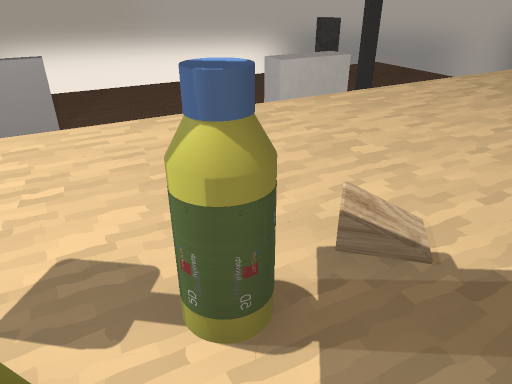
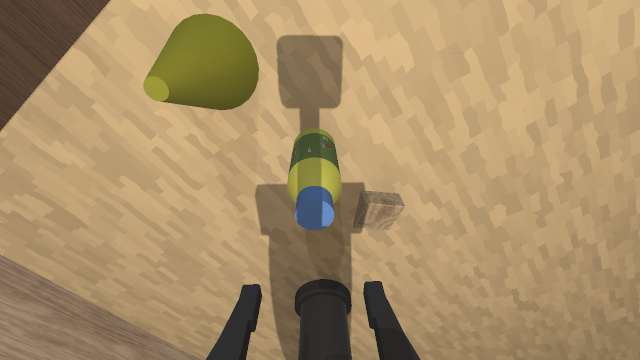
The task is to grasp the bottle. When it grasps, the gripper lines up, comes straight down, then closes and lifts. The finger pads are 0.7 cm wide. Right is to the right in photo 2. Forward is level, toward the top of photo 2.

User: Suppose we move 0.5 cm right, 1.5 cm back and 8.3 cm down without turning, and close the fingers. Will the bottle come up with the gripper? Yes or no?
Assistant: No
